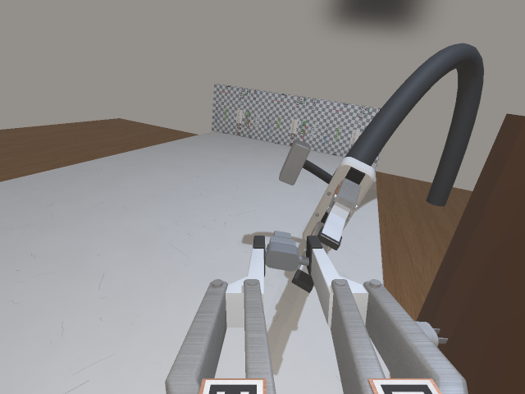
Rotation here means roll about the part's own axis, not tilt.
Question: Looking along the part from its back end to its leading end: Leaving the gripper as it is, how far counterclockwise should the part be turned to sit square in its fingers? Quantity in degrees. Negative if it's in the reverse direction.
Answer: +9.0
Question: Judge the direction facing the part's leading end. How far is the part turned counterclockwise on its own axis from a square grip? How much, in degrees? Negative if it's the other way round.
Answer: +9.0
